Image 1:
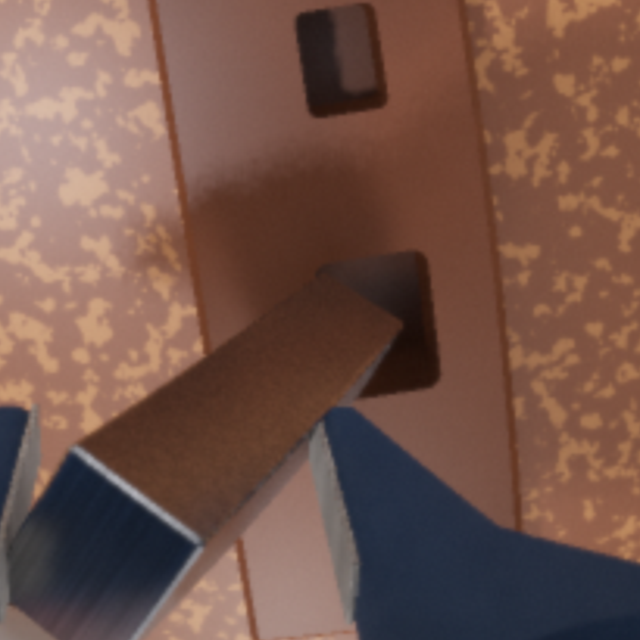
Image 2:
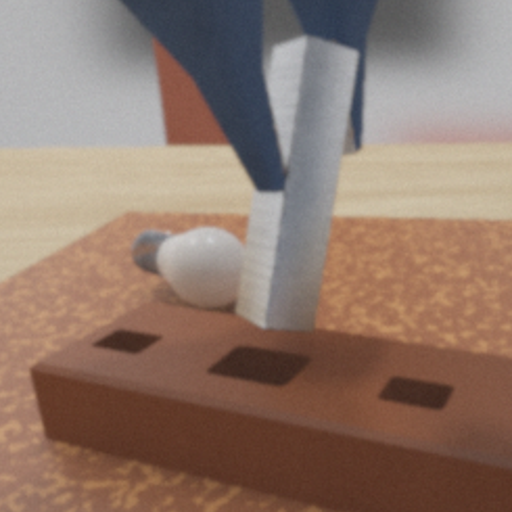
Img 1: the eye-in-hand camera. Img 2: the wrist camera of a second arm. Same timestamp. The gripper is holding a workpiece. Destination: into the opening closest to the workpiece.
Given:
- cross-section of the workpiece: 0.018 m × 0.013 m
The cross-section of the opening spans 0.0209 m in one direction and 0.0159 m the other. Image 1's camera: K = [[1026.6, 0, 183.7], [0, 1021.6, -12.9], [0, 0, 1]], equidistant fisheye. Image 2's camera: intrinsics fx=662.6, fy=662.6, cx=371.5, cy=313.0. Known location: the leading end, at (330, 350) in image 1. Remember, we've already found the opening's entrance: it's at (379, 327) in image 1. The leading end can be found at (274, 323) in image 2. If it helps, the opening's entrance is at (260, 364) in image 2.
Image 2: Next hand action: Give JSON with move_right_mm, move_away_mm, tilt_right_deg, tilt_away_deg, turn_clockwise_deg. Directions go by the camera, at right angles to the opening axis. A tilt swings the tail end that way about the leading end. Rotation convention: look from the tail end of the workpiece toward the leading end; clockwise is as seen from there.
{"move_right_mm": -3.9, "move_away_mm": -5.9, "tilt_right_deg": -13, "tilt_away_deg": -14, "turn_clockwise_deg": -38}
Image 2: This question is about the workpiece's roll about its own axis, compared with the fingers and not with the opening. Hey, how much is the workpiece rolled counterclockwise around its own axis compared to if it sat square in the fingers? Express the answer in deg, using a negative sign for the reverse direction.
-29
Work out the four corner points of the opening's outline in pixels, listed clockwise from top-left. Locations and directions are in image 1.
(312, 265), (426, 247), (442, 386), (331, 403)
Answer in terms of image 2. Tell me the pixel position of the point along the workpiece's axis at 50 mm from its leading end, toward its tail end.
(306, 109)
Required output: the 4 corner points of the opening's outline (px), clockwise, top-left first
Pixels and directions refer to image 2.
(202, 372), (239, 344), (315, 357), (284, 388)
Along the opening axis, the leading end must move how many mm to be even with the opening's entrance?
8 mm
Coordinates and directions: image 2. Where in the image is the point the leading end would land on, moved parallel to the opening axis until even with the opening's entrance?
(276, 352)
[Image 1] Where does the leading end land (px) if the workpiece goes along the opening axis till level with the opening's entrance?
(328, 332)
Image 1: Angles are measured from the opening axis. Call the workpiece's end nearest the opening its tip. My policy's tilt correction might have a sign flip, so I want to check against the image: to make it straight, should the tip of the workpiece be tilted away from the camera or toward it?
The tip should be tilted toward the camera.
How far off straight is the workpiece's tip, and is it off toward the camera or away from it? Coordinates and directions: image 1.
5°, away from the camera
